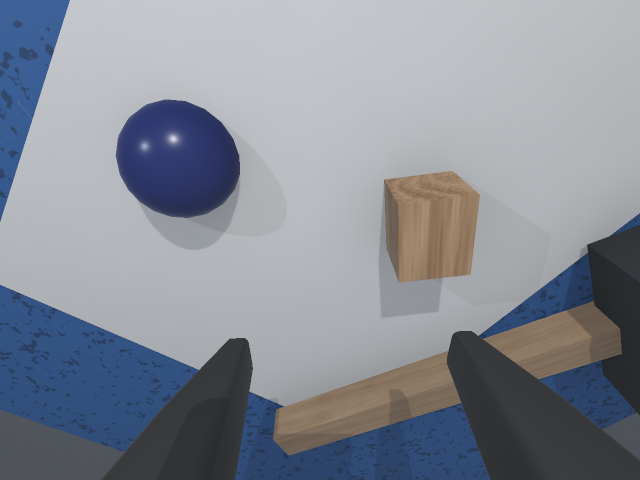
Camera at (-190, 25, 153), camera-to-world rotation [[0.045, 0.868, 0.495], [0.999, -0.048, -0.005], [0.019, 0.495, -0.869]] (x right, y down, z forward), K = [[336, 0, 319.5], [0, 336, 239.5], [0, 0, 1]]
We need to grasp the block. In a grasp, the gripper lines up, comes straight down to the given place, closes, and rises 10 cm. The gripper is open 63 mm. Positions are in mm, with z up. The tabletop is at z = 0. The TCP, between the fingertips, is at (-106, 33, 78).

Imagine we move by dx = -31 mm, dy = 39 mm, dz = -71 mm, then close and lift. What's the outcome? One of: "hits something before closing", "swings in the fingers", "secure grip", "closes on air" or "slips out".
secure grip

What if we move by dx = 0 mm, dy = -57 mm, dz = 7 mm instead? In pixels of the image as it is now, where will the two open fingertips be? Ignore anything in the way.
(56, 381) and (268, 375)

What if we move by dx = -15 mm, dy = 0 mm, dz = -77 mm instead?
(271, 209) and (398, 205)

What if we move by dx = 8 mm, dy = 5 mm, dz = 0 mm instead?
(268, 370) and (460, 364)

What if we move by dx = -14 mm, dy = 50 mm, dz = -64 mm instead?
(377, 217) and (513, 213)

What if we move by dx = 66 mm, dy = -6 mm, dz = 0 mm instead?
(260, 465) and (412, 460)

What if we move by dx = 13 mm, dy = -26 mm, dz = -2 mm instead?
(180, 380) and (364, 374)

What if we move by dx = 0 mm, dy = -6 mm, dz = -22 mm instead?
(244, 307) and (412, 302)

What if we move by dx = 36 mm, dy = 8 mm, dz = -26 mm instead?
(289, 362) and (433, 357)
